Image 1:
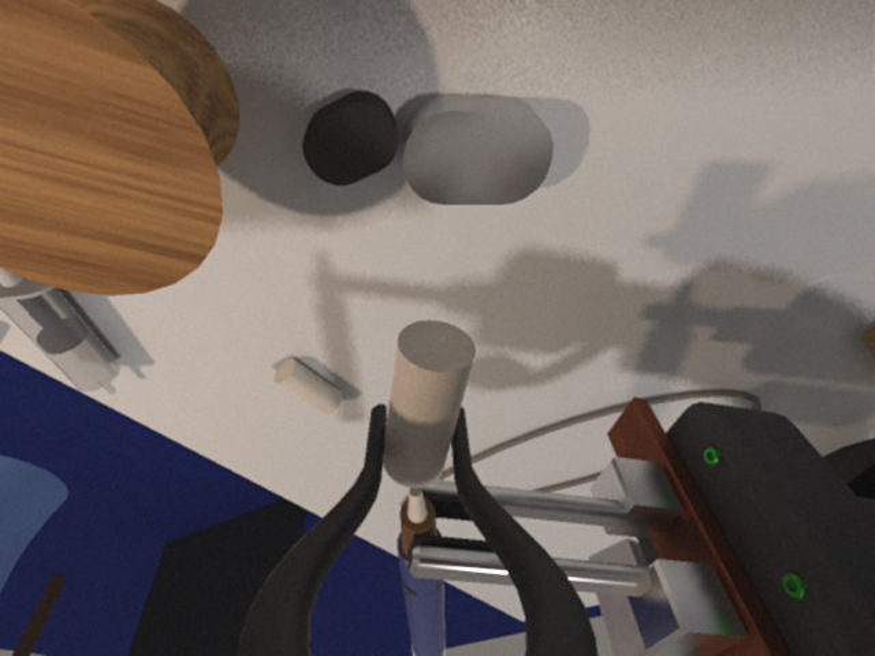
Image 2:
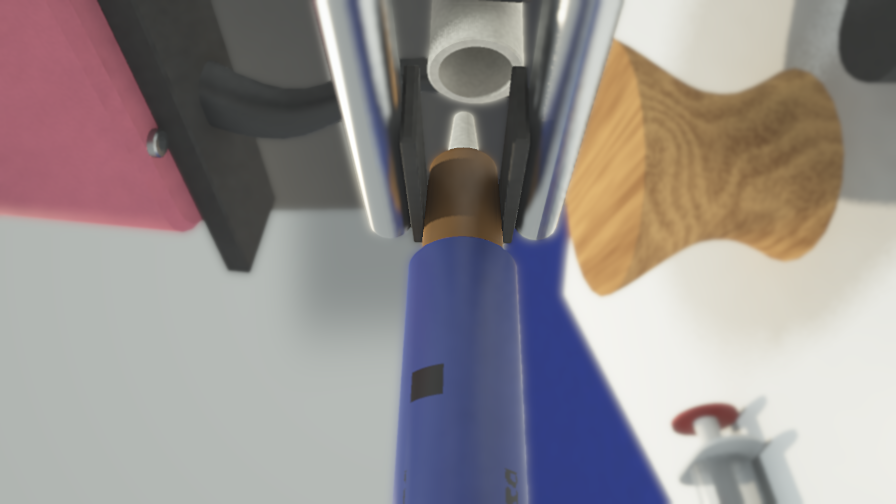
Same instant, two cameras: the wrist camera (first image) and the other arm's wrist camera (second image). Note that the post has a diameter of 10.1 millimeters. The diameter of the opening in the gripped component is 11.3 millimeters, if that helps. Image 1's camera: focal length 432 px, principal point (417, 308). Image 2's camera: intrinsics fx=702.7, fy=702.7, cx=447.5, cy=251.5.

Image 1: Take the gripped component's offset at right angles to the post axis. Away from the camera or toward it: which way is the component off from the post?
away

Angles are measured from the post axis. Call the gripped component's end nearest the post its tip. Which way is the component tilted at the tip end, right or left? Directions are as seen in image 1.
Left
